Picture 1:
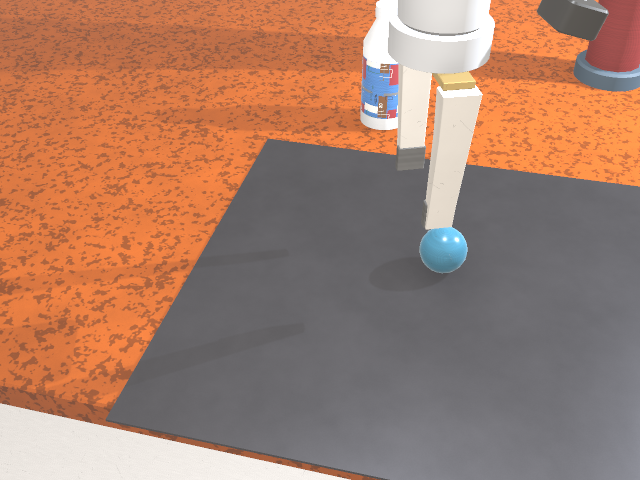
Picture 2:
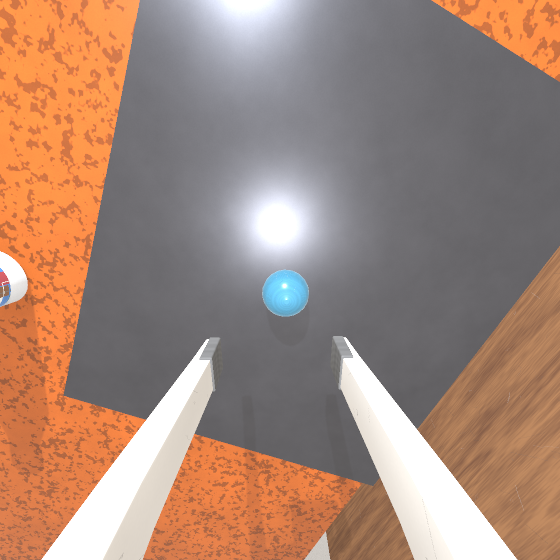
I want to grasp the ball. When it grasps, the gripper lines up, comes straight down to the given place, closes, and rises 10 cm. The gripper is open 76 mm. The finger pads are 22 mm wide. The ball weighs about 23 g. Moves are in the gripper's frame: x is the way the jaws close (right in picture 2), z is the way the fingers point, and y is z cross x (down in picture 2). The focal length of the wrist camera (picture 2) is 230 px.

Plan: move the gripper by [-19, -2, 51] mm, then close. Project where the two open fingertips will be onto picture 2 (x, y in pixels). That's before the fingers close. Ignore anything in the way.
[212, 317] and [297, 317]

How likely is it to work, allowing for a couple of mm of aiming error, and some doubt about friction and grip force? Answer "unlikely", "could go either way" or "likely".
unlikely

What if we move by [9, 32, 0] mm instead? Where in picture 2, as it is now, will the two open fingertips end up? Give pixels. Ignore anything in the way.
[238, 390] and [341, 389]

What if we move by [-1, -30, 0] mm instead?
[216, 313] and [331, 311]

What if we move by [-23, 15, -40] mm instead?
[164, 421] and [304, 418]

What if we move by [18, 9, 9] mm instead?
[250, 355] and [351, 354]

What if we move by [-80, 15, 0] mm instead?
[109, 372] and [217, 371]

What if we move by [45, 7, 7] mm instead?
[286, 354] and [388, 353]

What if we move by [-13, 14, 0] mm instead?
[204, 369] and [311, 368]

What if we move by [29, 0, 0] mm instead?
[263, 352] and [372, 350]
